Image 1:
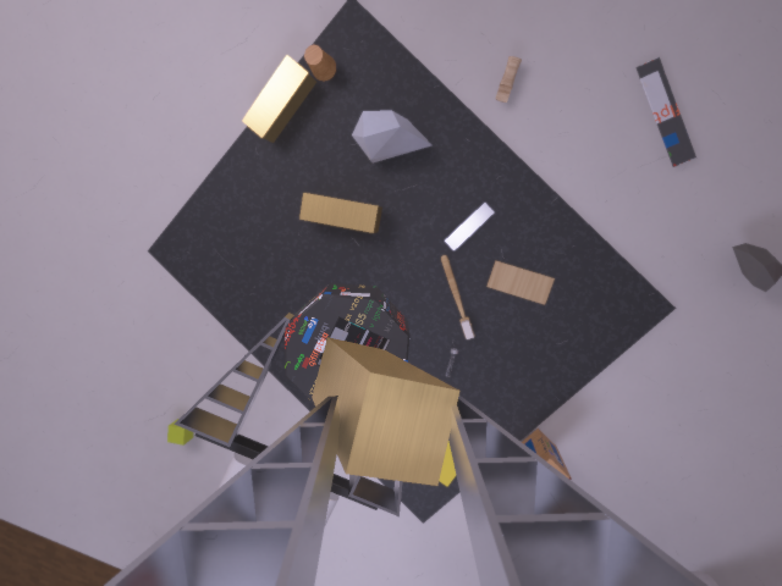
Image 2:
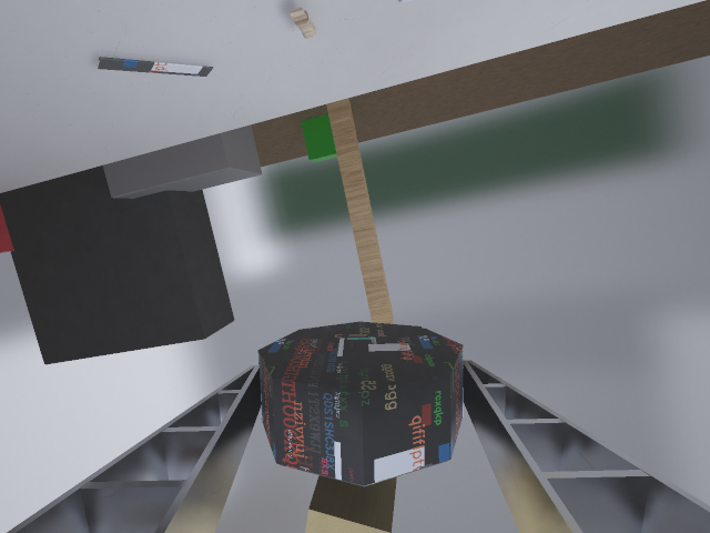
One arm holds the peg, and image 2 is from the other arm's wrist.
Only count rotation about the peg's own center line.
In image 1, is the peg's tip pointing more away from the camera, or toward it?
Away
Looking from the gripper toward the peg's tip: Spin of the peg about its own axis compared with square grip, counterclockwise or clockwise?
Clockwise
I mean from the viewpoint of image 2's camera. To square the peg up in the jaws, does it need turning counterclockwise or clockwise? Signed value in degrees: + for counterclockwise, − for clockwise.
-15.9
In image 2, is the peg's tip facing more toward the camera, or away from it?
Toward
